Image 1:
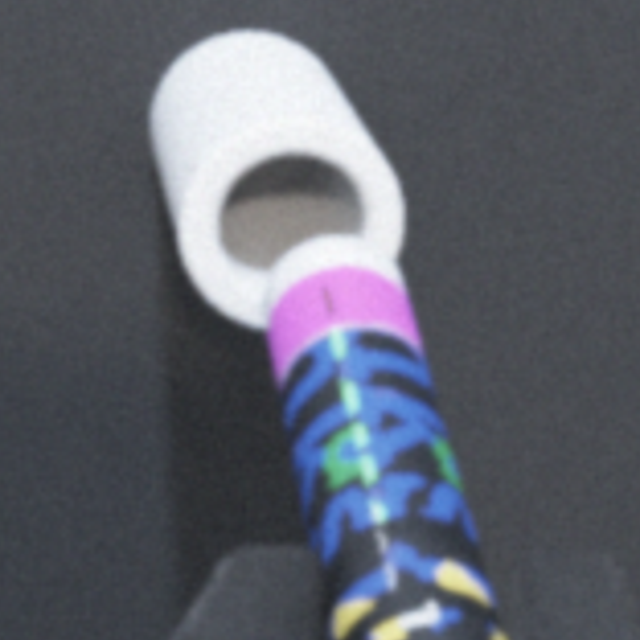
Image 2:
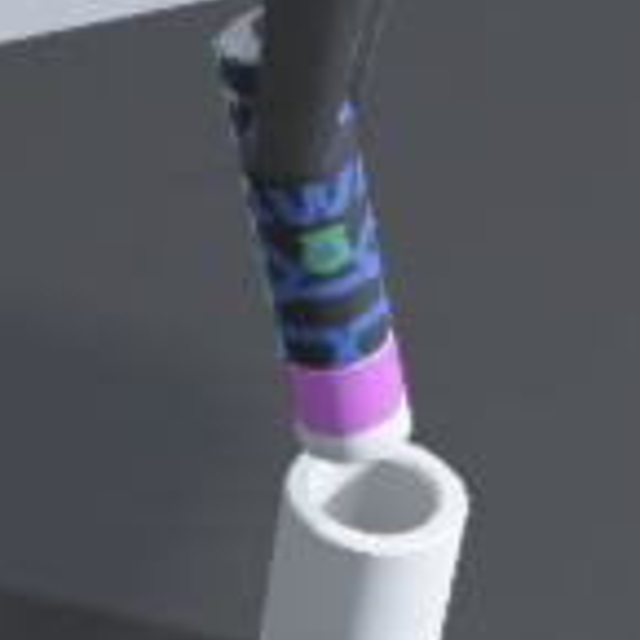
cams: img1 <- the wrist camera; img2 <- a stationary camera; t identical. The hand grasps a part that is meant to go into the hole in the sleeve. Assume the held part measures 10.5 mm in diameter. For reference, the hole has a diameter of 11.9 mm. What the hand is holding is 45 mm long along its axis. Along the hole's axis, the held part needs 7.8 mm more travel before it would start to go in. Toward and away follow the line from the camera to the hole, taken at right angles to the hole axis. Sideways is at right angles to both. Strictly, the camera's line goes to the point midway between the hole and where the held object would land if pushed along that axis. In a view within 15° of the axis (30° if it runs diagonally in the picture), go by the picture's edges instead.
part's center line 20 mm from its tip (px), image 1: (374, 463)
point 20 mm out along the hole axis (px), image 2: (405, 328)
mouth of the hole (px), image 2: (375, 490)
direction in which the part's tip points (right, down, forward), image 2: [0.27, 0.79, 0.56]
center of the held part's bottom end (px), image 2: (355, 434)

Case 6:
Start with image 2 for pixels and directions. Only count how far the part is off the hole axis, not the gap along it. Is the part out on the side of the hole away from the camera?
No

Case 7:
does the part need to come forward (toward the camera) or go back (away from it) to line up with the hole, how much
back, 2 mm
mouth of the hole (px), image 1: (293, 228)
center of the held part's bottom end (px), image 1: (331, 291)

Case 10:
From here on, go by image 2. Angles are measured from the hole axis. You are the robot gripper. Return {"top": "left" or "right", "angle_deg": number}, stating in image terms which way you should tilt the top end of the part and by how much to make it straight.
{"top": "right", "angle_deg": 17}

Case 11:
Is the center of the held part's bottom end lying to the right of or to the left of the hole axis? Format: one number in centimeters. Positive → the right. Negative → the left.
-0.3
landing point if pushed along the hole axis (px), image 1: (316, 259)

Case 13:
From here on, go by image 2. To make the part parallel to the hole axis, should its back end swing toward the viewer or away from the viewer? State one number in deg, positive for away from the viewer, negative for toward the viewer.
-1
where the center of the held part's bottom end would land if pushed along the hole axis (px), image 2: (344, 496)
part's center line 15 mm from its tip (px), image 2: (328, 304)
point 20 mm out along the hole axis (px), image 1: (332, 312)

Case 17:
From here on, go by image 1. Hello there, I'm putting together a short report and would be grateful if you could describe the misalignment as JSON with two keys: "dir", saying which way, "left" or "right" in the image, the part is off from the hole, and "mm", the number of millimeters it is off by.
{"dir": "right", "mm": 1}
